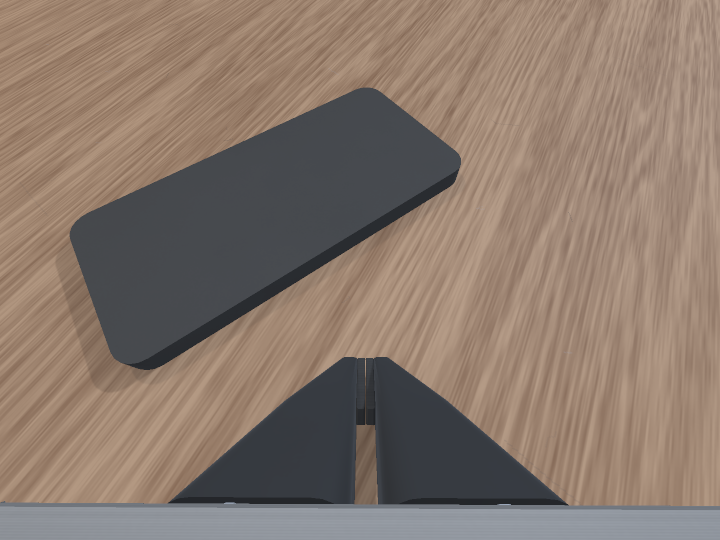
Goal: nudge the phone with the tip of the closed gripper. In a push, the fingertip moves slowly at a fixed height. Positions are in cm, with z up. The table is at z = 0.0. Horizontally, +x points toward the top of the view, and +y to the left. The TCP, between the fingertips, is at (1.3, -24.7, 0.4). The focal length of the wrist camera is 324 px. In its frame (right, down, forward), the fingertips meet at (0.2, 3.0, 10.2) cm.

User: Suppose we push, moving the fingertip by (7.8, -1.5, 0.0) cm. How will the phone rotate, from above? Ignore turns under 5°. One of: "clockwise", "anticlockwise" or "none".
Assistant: anticlockwise
